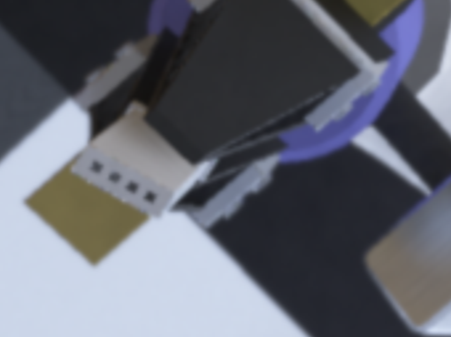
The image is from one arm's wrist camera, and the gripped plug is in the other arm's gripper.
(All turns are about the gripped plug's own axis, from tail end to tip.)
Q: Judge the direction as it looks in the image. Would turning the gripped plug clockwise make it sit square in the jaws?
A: yes
